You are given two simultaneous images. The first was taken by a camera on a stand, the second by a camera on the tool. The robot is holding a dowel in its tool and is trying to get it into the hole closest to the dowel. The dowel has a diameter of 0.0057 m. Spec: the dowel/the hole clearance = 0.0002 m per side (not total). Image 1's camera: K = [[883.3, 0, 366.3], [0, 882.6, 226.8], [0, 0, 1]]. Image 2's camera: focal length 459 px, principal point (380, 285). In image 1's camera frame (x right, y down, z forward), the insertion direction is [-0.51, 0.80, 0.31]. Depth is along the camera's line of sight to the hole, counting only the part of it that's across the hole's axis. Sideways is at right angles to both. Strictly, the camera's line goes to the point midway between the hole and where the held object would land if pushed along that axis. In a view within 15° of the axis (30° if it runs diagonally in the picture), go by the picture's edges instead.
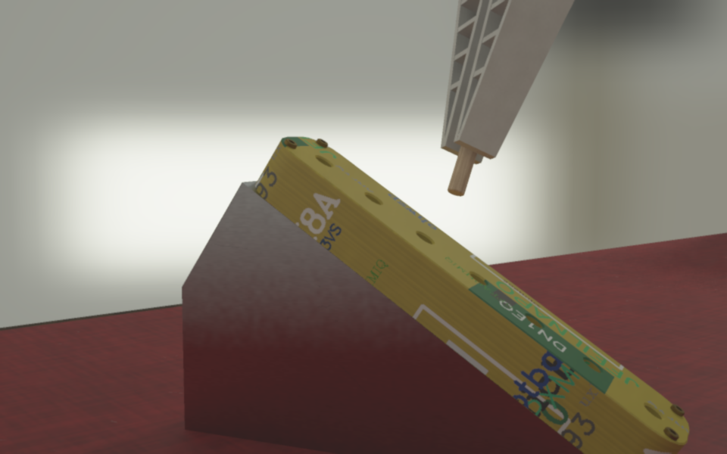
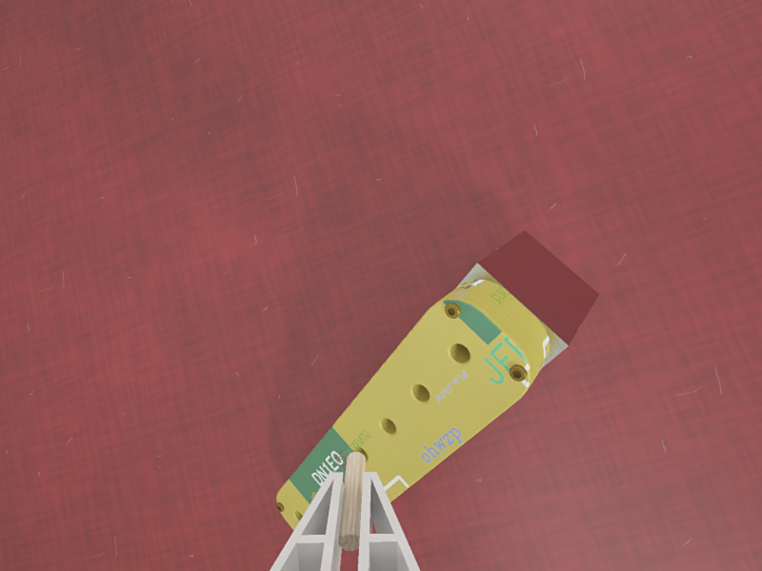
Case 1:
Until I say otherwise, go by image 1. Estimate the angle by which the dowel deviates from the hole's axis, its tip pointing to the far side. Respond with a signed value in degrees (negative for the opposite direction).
-31
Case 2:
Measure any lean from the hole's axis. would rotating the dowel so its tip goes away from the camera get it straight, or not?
yes
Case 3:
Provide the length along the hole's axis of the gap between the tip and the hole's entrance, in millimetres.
17.8 mm
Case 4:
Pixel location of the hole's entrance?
(425, 237)
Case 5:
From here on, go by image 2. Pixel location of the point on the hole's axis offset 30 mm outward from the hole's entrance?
(330, 483)
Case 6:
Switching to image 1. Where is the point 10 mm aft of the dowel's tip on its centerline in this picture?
(464, 164)
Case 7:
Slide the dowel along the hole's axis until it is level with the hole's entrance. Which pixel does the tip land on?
(425, 237)
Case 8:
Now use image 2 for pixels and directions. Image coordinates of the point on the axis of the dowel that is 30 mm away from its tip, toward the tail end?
(350, 539)
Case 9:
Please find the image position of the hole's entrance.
(387, 427)
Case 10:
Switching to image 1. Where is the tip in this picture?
(455, 193)
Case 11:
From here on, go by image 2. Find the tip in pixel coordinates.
(356, 459)
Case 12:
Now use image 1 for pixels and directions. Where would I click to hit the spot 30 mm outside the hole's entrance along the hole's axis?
(476, 161)
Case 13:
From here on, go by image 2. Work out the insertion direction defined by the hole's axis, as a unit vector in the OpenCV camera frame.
[0.56, -0.31, 0.77]
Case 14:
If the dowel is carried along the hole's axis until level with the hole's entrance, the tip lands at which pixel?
(387, 427)
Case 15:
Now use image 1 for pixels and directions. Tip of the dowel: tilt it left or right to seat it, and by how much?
Left by 16°
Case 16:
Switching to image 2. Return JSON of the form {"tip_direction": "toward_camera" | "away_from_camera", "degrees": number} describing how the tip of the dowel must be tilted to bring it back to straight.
{"tip_direction": "toward_camera", "degrees": 25}
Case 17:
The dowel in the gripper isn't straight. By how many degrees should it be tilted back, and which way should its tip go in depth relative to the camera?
25°, tip toward the camera
